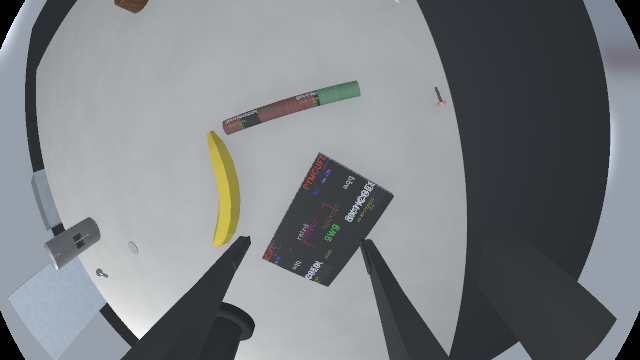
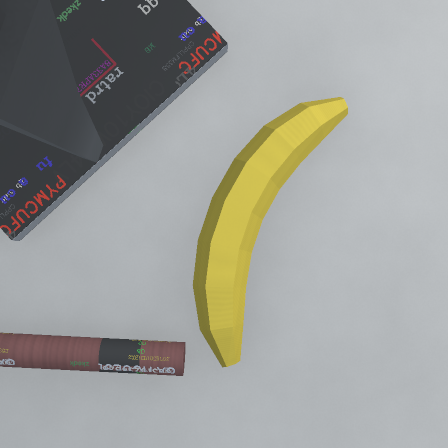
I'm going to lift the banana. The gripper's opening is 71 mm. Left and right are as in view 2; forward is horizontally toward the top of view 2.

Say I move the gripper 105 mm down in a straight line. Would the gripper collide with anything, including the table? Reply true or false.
true
